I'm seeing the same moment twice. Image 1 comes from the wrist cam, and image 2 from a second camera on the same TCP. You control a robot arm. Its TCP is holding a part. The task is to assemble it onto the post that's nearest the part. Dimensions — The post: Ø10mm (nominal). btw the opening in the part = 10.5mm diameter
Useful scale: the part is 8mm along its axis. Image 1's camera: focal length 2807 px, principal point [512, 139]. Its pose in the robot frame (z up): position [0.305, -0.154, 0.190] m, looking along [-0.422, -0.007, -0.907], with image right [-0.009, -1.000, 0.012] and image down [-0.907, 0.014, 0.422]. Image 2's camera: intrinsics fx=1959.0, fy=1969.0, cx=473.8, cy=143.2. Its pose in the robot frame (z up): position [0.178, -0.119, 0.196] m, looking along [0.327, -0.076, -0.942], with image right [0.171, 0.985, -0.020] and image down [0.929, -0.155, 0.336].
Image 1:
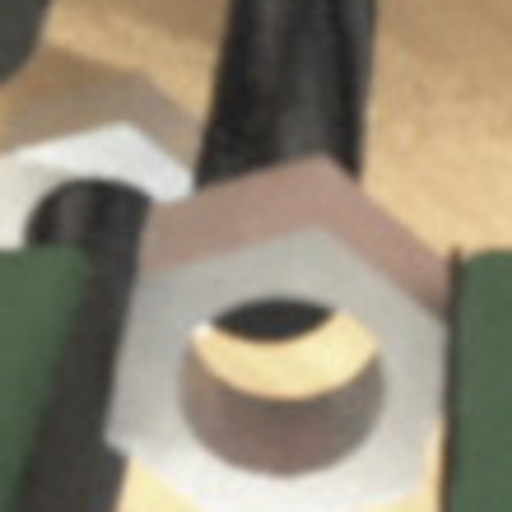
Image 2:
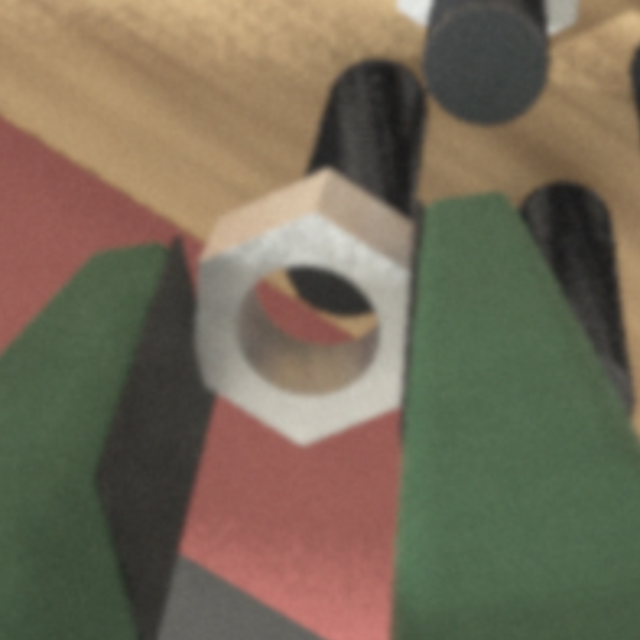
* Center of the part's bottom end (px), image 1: [285, 309]
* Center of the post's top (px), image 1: [264, 271]
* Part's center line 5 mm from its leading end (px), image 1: [283, 355]
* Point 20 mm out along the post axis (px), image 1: [236, 467]
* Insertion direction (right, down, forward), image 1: [-0.01, -0.42, 0.91]
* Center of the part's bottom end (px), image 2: [323, 281]
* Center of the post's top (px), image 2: [345, 263]
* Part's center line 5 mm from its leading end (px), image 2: [314, 310]
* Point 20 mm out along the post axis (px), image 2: [320, 379]
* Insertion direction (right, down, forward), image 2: [0.02, -0.34, 0.94]
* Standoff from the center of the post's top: 4 mm
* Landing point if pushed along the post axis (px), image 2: [327, 262]
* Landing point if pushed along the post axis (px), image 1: [289, 276]
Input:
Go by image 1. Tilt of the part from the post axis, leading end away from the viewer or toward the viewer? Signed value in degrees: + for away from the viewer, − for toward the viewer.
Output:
1
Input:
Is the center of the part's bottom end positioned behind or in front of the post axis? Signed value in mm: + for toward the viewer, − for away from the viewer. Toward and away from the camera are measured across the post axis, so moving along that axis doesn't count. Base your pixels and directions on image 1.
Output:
0
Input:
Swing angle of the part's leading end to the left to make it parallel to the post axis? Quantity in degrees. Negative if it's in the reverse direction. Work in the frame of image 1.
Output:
-2
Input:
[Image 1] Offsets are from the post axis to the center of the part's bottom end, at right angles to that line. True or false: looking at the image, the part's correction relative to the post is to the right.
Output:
False
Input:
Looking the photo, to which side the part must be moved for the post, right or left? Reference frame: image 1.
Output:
Left
